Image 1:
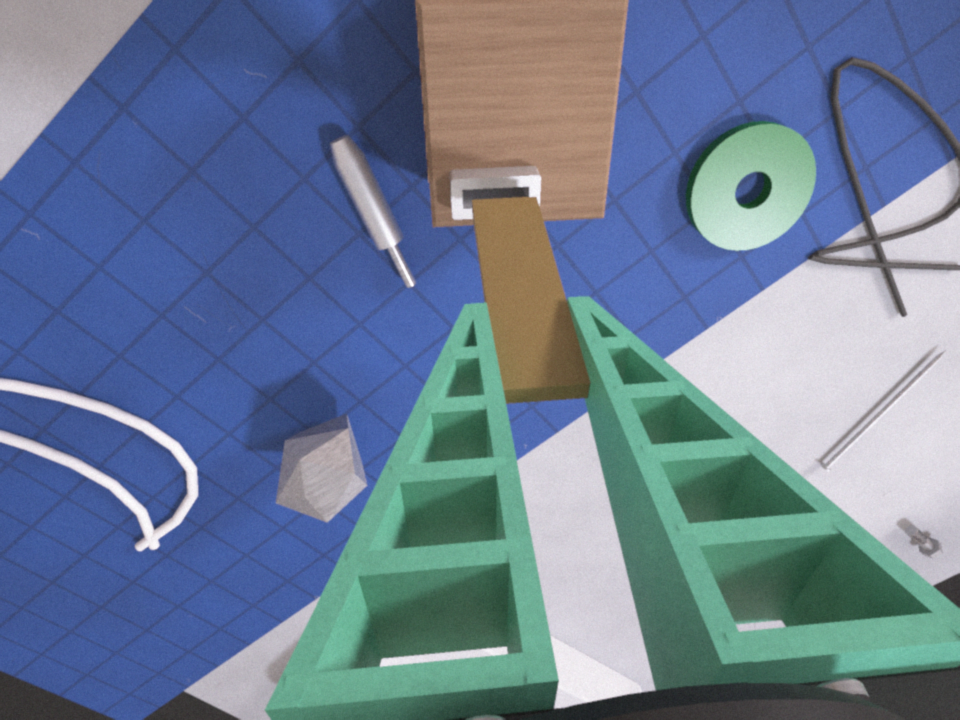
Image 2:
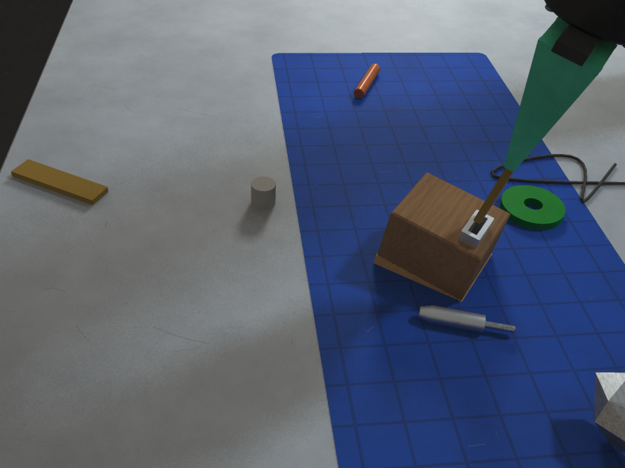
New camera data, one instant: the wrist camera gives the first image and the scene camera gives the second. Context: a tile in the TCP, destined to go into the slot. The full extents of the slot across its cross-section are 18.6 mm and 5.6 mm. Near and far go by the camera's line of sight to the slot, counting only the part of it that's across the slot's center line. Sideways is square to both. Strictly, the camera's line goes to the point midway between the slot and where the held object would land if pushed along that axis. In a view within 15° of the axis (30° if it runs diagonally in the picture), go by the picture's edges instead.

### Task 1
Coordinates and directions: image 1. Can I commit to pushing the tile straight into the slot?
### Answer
Not yet. Tilt the tile's tail end 6 deg to the near side, pivoting on its tip. Shift the tile 1.6 mm left. Then slide it straight in.
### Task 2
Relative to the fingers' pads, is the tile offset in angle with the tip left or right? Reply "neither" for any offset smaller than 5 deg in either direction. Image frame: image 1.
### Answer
neither
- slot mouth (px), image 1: (496, 197)
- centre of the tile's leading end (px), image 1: (504, 205)
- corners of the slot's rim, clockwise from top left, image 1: (462, 189), (529, 186), (529, 205), (462, 209)
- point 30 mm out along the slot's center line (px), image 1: (509, 248)
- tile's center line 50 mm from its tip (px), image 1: (530, 327)
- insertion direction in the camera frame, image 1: [-0.09, -0.61, 0.78]
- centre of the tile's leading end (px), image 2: (481, 214)
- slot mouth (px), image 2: (478, 224)
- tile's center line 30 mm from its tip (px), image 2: (504, 178)
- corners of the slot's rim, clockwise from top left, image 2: (479, 214), (488, 218), (476, 235), (467, 230)
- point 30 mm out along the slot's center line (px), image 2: (495, 185)
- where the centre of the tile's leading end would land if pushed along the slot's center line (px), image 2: (478, 222)
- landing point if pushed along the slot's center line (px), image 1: (501, 195)
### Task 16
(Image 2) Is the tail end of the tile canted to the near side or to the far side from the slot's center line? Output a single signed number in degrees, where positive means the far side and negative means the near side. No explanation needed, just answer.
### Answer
-1
